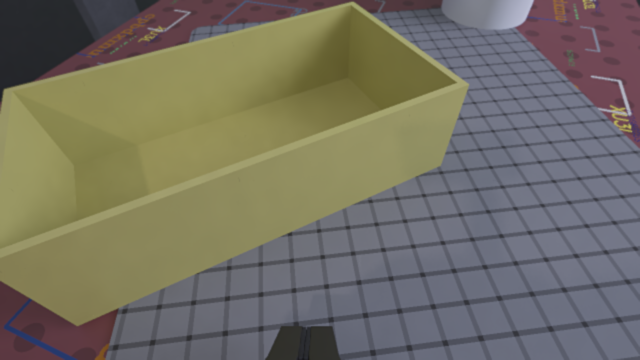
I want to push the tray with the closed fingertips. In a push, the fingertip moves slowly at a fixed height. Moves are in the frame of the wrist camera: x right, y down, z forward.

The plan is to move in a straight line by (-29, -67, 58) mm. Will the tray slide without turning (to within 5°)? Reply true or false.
true
